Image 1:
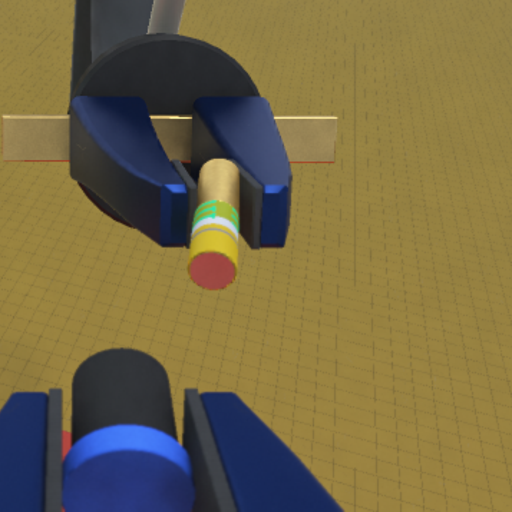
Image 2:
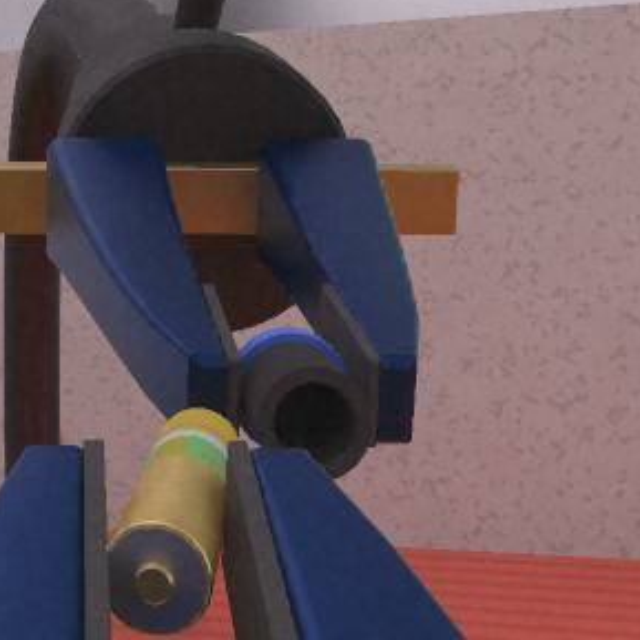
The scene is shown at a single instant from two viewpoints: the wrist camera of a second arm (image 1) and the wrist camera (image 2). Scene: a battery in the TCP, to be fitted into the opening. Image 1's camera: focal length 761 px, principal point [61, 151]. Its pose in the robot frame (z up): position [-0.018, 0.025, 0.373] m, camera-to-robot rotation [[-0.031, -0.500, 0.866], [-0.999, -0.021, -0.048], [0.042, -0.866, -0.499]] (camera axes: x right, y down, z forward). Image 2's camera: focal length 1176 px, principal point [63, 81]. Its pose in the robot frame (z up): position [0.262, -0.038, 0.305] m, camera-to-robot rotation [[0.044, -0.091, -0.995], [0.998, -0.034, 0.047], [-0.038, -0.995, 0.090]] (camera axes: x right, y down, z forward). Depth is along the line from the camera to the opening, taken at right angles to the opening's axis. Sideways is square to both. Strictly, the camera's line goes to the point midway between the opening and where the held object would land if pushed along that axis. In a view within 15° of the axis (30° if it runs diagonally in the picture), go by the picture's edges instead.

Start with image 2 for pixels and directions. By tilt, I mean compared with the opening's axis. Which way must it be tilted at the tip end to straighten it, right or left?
left
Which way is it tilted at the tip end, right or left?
right
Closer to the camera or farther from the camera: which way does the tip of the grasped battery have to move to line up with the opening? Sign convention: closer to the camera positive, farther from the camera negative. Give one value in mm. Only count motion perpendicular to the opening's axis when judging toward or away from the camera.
-14.6
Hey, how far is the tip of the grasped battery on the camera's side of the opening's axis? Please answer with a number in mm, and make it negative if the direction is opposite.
14.6
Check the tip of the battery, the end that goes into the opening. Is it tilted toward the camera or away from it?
Away from it
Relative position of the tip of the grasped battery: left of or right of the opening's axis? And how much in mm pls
left, 15.6 mm
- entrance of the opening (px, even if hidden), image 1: [120, 385]
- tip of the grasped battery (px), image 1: [212, 271]
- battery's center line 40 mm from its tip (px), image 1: [219, 182]
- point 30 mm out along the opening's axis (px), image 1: [113, 287]
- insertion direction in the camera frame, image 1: [-0.02, 0.44, -0.90]
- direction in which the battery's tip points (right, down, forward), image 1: [-0.22, 0.44, -0.87]
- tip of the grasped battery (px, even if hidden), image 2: [199, 448]
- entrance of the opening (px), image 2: [314, 424]
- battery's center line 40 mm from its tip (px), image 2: [160, 564]
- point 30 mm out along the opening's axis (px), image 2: [363, 488]
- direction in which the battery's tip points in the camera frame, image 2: [0.21, 0.03, 0.98]
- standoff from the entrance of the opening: 29.7 mm
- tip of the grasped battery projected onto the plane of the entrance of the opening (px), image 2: [178, 392]
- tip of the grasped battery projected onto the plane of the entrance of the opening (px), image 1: [238, 367]
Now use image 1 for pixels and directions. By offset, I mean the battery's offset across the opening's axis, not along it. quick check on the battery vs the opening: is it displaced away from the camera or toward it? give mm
toward the camera, 0.7 mm
